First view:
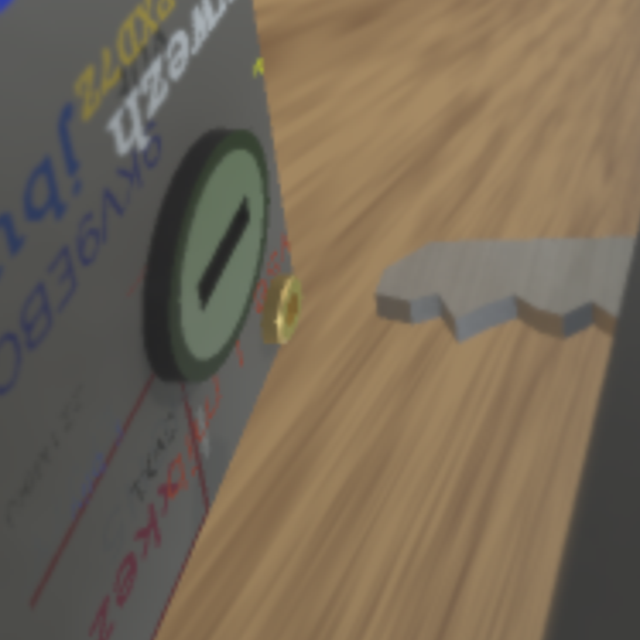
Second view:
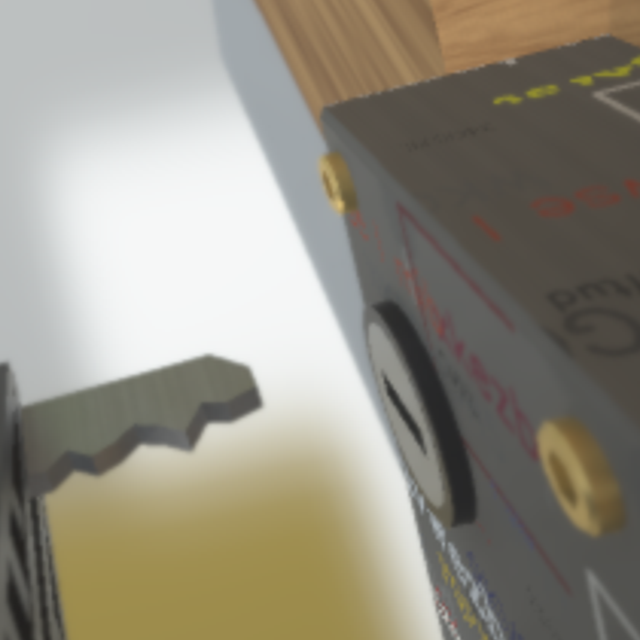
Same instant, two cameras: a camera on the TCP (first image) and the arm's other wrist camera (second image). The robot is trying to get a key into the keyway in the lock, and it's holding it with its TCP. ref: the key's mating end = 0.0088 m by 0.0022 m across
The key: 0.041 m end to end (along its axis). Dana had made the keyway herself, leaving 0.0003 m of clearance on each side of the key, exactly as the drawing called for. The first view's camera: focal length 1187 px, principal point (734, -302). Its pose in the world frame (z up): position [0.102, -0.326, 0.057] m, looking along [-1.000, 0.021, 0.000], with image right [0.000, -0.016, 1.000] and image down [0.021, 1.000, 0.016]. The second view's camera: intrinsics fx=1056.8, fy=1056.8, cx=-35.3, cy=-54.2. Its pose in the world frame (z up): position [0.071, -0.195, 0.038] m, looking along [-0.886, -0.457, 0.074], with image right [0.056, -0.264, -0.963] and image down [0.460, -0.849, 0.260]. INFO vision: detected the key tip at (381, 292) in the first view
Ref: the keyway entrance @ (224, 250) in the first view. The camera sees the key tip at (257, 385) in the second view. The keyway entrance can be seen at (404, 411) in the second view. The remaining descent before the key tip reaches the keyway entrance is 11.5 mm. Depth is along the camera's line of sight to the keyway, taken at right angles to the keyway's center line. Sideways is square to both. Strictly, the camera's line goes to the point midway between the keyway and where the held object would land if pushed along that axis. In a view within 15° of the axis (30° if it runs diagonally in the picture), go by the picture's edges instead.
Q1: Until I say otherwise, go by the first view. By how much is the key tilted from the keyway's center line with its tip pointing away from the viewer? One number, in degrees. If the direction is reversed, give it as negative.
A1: +2
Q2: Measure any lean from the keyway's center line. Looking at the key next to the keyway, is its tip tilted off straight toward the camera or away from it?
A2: Its tip is tilted off away from the camera.
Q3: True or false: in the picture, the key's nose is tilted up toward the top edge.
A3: False
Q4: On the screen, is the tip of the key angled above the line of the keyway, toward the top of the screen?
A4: No
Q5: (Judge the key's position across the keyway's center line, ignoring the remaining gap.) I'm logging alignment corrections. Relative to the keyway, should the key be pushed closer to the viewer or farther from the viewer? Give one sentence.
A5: It should be pushed closer to the viewer.
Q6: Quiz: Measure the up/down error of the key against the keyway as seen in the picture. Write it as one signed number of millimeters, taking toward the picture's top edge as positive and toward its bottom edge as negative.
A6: -2.8 mm
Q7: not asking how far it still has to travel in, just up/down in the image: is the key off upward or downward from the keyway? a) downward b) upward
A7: a
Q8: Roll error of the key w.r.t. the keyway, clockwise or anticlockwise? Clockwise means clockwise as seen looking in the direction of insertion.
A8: clockwise
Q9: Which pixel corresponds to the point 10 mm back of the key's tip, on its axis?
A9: (506, 289)
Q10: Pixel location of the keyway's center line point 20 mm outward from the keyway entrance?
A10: (482, 254)
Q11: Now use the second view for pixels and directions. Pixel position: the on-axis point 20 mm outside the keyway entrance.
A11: (176, 464)
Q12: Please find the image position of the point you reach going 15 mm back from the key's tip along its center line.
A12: (91, 432)
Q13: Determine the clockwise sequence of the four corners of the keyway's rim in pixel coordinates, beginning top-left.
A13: (381, 367), (422, 430), (429, 460), (387, 394)
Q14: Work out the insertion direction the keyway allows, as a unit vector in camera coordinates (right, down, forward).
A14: [0.96, -0.26, -0.07]
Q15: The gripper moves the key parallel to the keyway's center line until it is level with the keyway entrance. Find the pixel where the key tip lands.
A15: (388, 355)
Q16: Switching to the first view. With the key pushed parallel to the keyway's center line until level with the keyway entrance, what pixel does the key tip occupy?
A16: (237, 290)
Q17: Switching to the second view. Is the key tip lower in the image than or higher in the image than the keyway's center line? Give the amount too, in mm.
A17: 4.5 mm higher
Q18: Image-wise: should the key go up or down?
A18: Down
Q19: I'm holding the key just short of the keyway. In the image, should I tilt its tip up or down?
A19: Down
